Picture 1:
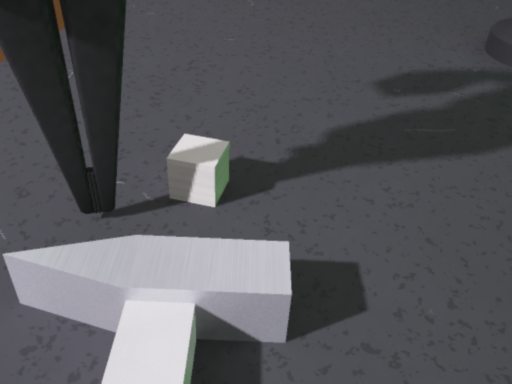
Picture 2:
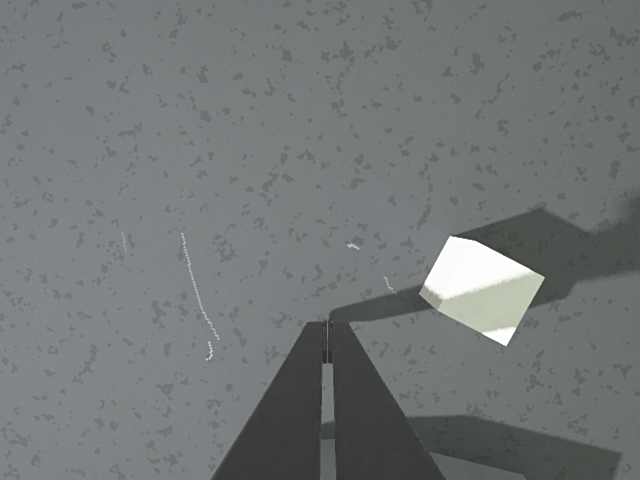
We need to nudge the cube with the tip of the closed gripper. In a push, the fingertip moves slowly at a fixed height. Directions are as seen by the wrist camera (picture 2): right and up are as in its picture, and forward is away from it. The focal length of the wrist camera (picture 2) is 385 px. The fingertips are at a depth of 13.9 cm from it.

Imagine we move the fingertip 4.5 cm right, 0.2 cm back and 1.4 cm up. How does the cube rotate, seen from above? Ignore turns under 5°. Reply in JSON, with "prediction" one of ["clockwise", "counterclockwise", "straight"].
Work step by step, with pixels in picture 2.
The push goes from [327, 326] to [453, 287].
In picture 2, it goes mostly right.
The center of mass is at [475, 286]. Projected to the push's height, it's at [468, 282].
The push's line passes through the center of mass.
Pushing right, through the center of mass, slides it with almost no turn.
Answer: {"prediction": "straight"}
